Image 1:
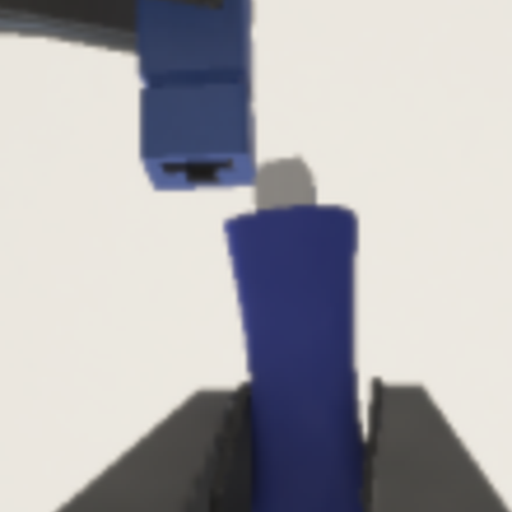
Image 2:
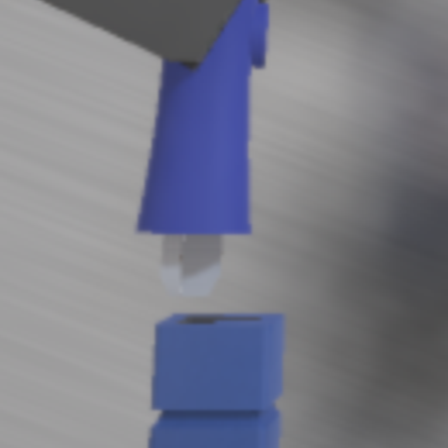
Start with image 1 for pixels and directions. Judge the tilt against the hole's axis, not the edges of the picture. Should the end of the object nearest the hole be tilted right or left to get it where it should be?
right

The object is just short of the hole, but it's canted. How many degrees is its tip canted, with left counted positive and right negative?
+2°

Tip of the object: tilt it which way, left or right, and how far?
2° to the right

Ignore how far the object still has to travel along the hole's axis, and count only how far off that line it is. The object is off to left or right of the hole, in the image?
Right

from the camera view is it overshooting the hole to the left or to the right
to the right

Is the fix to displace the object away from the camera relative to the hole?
Yes

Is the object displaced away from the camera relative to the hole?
No
